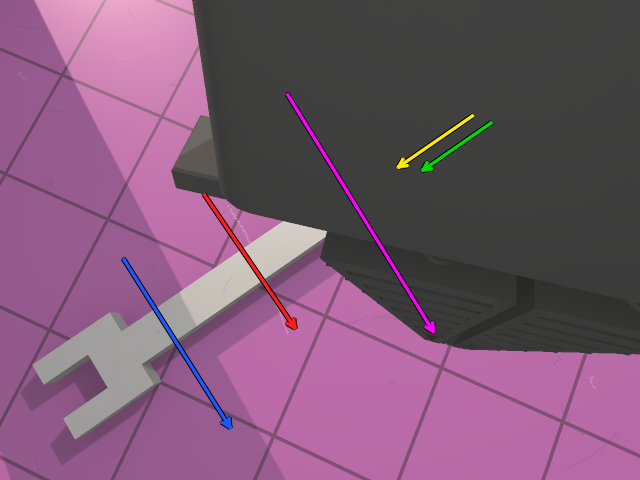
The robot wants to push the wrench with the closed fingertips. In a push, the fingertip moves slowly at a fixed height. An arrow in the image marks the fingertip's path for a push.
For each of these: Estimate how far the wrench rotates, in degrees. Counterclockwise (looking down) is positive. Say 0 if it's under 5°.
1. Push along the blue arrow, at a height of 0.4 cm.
34
